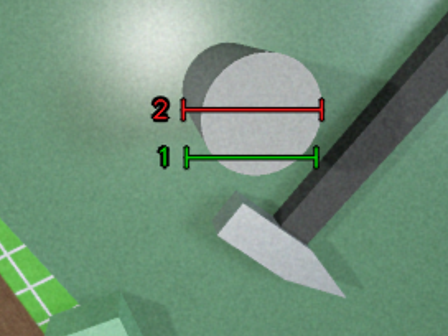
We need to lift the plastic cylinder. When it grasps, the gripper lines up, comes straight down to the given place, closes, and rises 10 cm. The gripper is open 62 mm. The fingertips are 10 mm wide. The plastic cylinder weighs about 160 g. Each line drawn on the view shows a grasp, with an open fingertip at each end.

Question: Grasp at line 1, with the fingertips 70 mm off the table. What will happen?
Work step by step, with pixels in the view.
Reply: Open fingertips: (186, 157) and (316, 157)
Way in: clear.
The fingers overlap it by 22 mm from their tips.
They meet a corner or a slope.
That's too steep for friction to hold.
Answer: It slips out as the fingers close.
